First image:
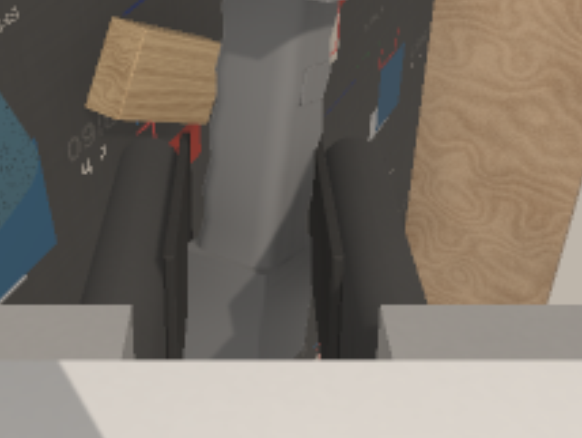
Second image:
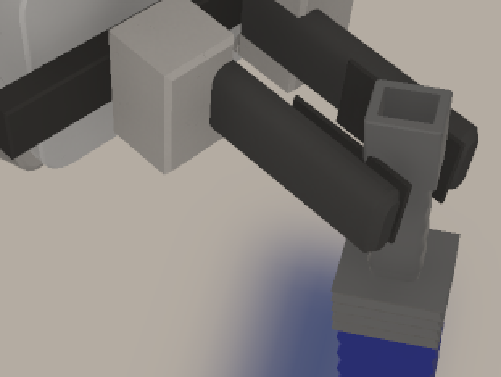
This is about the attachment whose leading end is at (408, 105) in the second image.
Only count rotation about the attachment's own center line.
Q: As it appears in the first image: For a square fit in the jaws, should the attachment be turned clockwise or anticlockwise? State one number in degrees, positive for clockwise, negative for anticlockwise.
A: -29

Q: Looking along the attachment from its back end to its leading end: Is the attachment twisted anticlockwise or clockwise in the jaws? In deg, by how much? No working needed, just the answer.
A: clockwise, 29°

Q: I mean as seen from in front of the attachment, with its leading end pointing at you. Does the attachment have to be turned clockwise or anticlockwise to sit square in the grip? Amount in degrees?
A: clockwise, 29°

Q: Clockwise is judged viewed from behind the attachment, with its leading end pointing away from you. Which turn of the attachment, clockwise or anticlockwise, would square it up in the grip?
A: anticlockwise
